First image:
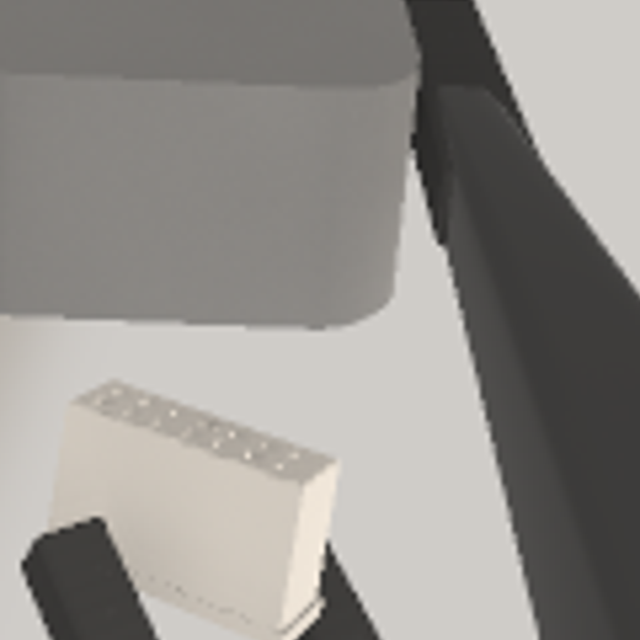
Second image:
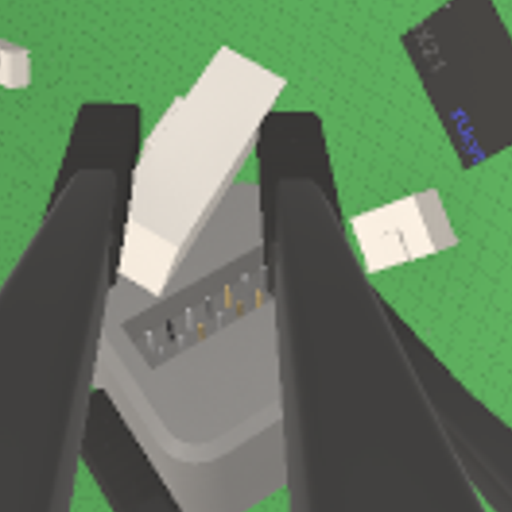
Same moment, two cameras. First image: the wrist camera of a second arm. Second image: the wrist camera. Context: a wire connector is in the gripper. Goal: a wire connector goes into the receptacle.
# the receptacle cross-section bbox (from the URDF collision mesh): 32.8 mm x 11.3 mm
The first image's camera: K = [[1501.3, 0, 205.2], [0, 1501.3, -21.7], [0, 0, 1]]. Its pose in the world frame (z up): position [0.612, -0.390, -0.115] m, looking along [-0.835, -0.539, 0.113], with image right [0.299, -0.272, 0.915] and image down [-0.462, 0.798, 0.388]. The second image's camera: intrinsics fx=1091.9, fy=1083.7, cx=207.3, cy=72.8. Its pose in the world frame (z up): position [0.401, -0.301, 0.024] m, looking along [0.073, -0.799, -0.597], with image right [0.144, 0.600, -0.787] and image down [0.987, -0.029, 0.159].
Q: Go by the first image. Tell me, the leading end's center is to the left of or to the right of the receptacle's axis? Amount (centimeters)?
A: 0.4 cm right
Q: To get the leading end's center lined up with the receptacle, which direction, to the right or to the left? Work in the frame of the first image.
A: Left
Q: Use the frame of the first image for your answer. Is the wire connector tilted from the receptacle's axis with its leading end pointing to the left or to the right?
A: Right
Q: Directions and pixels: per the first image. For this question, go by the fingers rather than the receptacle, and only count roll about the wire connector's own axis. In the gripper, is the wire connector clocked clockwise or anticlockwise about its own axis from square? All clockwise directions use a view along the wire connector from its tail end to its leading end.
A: Clockwise
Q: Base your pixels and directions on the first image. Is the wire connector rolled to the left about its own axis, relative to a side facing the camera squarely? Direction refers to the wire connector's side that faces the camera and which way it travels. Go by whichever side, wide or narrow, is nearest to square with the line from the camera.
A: Yes
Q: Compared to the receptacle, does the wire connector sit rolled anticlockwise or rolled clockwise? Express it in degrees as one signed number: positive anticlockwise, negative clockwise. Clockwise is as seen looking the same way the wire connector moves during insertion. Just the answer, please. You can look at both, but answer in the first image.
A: 29
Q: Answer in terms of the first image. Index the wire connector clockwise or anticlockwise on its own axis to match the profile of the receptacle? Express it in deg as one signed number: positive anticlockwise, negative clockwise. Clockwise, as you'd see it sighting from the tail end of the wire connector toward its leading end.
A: -29
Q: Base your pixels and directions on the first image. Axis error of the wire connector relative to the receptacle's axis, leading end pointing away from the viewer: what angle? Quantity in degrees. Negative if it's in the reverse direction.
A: 17
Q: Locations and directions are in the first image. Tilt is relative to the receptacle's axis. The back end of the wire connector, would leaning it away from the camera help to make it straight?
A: Yes
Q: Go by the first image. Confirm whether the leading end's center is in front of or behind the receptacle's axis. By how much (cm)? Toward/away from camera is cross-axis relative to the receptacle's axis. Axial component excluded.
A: 0.1 cm behind
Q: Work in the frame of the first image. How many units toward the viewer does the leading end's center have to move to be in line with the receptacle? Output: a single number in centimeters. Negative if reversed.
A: 0.1
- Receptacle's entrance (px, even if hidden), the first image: [182, 205]
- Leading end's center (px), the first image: [202, 429]
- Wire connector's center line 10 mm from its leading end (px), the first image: [189, 507]
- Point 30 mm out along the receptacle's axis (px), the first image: [171, 419]
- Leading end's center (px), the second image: [179, 200]
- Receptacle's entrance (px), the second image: [213, 301]
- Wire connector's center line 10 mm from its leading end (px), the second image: [191, 171]
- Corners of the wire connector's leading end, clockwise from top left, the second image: [199, 114], [254, 146], [158, 297], [97, 260]
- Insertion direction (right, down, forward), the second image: [0.06, 0.71, 0.70]
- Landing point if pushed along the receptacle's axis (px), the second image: [194, 309]
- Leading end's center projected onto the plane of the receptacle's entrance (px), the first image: [215, 204]
